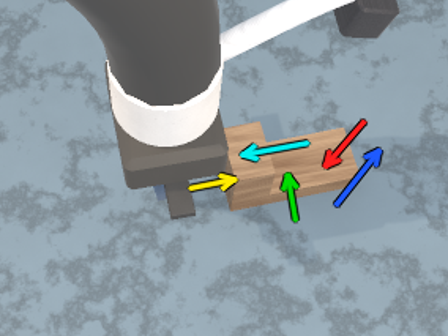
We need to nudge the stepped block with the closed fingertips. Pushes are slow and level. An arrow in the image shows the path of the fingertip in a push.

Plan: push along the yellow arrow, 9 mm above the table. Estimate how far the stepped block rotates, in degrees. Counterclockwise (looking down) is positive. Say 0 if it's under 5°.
0

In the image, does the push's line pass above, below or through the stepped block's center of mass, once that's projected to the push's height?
Through it

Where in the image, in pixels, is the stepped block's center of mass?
[272, 166]

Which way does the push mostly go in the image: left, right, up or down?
right
